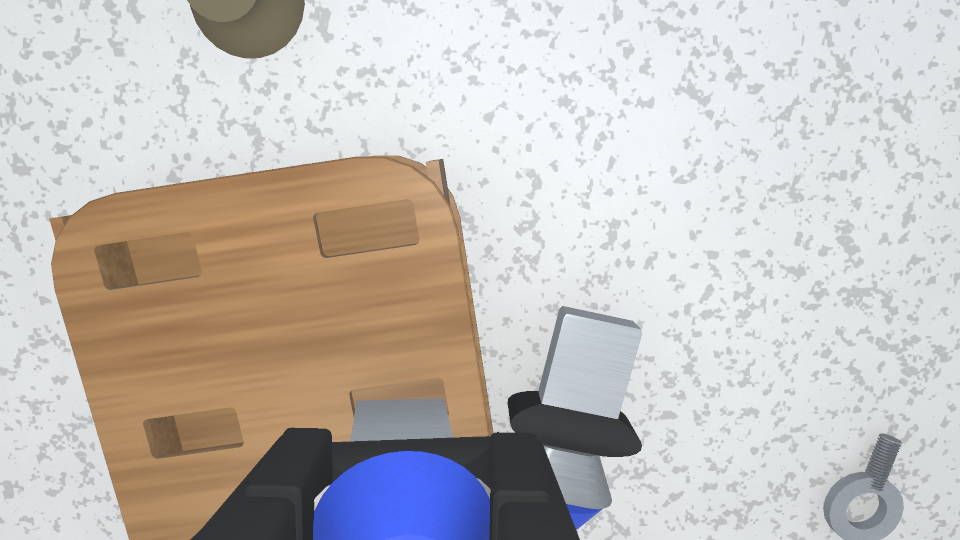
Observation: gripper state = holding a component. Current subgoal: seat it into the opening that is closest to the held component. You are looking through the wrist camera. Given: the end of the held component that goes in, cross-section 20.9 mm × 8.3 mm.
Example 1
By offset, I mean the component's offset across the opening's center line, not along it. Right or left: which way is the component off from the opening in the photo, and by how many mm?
Right, 1.1 mm
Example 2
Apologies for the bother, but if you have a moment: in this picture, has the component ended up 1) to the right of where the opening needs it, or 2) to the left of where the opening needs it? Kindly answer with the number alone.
1
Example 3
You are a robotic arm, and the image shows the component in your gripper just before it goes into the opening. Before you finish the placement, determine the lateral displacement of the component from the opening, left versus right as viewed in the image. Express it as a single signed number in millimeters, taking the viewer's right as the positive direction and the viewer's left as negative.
+1.1 mm
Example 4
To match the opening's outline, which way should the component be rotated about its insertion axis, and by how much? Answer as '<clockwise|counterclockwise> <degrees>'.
counterclockwise 10.0
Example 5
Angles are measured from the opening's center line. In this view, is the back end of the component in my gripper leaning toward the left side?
No
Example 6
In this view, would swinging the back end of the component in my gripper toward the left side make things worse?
No
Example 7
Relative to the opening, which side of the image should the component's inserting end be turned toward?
Right
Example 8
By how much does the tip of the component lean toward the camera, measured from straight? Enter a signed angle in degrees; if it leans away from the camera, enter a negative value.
-4.9°
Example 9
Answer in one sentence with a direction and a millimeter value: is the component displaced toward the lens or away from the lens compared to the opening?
It is displaced 1.9 mm away from the lens.
